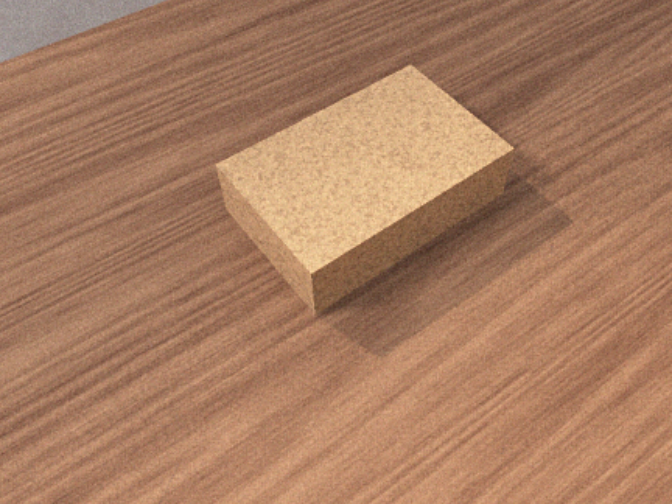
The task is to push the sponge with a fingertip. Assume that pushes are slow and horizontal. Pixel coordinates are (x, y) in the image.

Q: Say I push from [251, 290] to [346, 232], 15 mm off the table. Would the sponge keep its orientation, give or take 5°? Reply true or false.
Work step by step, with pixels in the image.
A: In the image, it goes mostly right.
The center of mass is at [366, 179].
The push's line passes below the center of mass.
Pushing right, below the center of mass, turns it counterclockwise.
Answer: false
